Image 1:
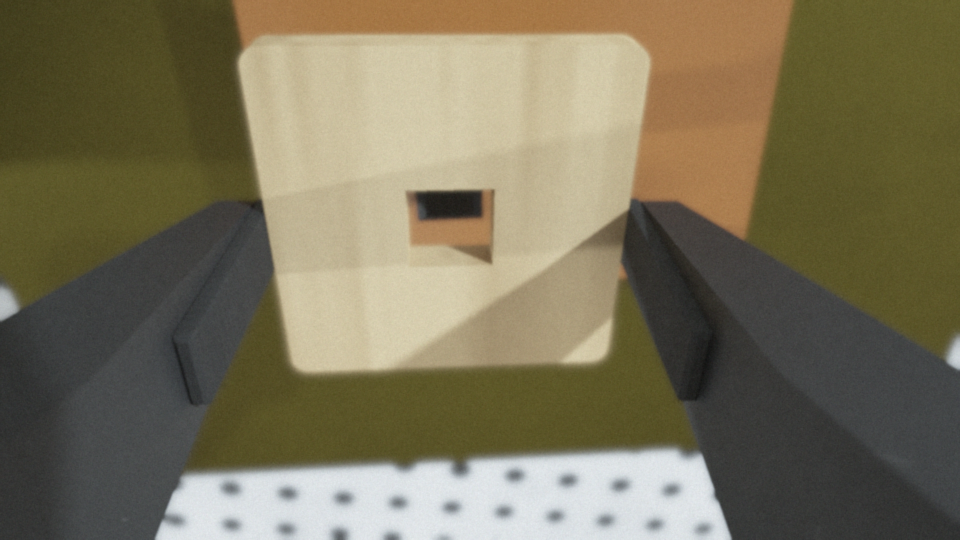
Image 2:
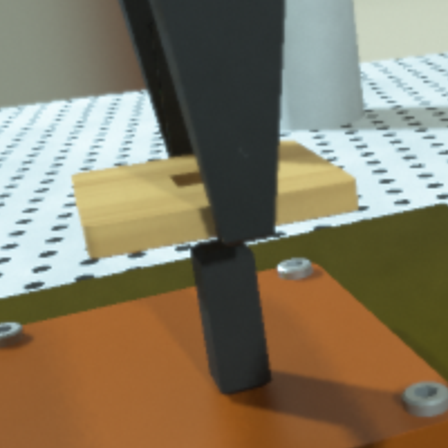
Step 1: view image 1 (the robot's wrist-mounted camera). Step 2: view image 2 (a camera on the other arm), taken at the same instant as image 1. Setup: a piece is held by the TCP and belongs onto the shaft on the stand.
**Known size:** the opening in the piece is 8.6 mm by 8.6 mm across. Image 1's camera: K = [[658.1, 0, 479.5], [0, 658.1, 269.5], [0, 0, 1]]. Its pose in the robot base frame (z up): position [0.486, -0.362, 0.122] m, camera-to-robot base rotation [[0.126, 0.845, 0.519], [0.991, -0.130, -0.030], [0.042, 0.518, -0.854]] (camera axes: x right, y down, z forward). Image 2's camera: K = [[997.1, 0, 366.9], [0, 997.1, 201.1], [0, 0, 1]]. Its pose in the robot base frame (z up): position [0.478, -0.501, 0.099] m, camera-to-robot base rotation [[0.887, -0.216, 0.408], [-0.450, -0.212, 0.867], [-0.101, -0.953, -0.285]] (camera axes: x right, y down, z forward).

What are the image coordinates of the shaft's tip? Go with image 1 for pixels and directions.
[448, 193]
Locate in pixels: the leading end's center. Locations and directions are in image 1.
[449, 209]
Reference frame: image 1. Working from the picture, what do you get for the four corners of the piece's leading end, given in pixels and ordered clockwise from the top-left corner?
[247, 34], [639, 33], [597, 338], [299, 348]
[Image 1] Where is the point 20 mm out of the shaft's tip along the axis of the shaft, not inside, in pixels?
[449, 290]
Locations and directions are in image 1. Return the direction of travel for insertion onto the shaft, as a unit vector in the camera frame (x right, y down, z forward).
[-0.04, -0.52, 0.85]
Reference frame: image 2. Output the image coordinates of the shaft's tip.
[220, 243]
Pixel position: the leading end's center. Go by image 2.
[207, 205]
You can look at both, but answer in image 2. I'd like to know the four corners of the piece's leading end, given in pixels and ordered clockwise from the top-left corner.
[75, 200], [295, 164], [362, 211], [89, 261]
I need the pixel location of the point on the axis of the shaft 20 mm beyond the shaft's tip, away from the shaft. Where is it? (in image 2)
[199, 109]
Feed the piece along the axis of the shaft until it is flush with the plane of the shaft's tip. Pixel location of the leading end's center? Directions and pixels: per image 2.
[213, 245]
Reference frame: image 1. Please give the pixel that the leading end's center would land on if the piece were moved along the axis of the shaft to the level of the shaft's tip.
[449, 186]
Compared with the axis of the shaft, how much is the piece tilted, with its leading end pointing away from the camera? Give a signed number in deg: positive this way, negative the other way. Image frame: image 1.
-1
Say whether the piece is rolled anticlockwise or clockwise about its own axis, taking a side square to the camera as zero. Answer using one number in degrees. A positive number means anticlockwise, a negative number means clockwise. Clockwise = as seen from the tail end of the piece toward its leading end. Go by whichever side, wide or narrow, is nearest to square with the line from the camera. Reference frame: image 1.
-3
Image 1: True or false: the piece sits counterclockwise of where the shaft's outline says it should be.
False.
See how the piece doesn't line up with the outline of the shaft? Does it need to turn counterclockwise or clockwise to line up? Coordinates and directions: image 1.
counterclockwise
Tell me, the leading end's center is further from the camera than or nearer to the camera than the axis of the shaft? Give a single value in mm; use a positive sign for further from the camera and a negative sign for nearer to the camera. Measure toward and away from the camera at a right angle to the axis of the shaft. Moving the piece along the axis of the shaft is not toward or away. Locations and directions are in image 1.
-1.0
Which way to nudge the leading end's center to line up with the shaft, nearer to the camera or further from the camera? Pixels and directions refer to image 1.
Further
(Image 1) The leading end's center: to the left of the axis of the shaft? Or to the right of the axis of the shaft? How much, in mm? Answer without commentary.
0.0 mm
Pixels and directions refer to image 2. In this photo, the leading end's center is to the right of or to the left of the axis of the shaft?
Left
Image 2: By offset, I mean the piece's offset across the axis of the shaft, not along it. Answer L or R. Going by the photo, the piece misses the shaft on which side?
L
